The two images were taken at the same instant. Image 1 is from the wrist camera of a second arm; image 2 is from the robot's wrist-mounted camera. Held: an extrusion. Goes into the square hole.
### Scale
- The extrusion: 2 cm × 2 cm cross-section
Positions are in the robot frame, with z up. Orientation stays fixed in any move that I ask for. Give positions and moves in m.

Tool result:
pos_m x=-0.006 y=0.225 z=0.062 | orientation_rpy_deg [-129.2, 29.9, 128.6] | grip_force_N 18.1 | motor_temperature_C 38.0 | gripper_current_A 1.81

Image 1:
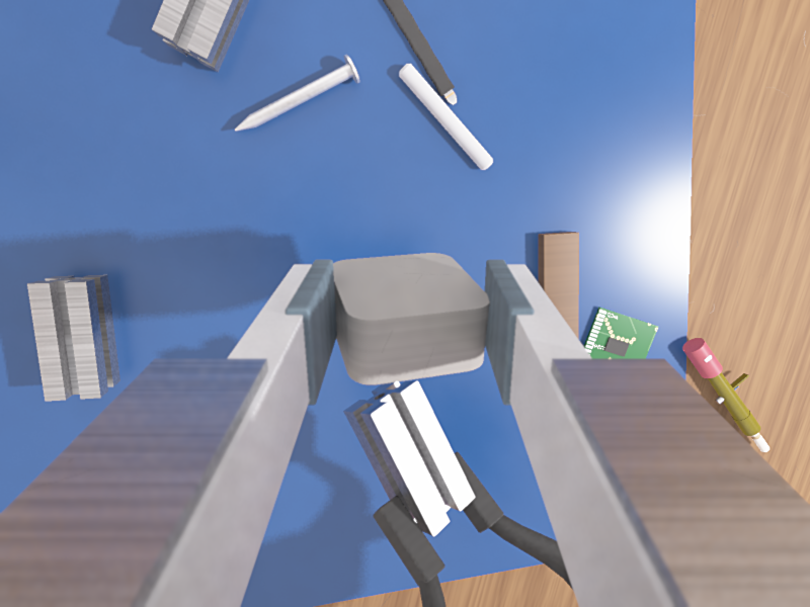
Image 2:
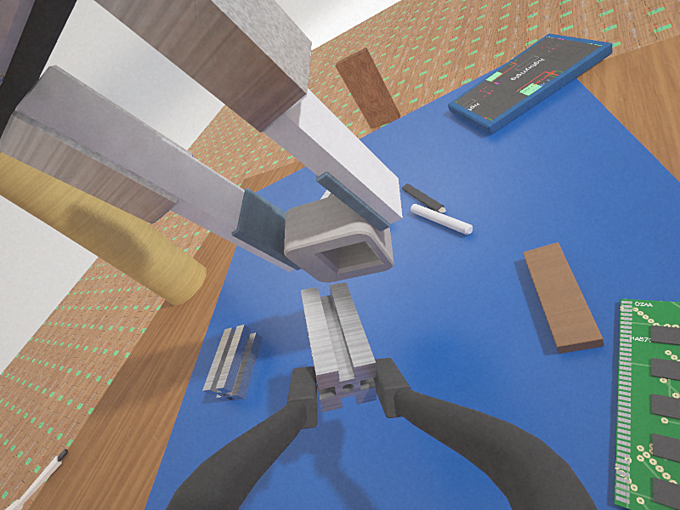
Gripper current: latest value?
1.81 A
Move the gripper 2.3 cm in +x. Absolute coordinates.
x=0.017 y=0.225 z=0.062
